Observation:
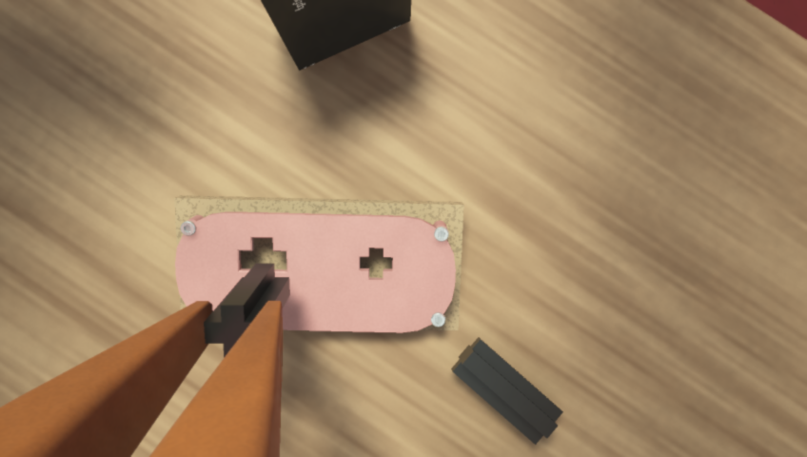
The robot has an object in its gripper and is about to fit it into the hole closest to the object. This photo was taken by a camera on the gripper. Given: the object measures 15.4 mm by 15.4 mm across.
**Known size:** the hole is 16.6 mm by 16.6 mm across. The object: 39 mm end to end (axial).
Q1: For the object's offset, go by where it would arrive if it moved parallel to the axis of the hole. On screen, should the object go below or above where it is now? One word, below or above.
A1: above
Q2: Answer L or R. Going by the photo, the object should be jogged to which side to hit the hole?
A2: L
